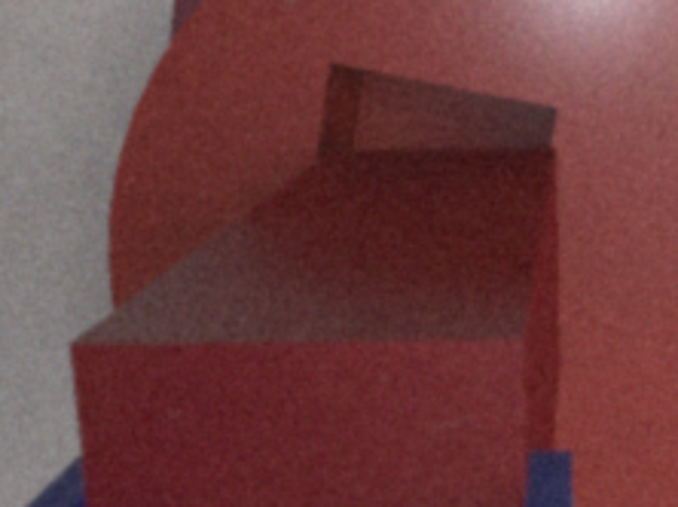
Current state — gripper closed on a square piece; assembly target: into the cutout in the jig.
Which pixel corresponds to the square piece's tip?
(449, 258)

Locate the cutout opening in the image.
(426, 198)

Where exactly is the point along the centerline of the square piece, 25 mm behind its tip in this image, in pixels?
(436, 286)

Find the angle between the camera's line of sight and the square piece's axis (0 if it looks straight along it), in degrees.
12.1°

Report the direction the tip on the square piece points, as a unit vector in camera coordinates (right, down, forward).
[-0.02, -0.29, 0.96]

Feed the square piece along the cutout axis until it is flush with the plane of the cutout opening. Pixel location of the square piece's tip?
(453, 248)

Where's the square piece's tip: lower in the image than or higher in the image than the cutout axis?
lower

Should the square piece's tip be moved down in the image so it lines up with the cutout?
no

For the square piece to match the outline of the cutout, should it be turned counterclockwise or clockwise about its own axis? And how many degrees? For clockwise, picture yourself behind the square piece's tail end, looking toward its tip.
clockwise, 11.5°
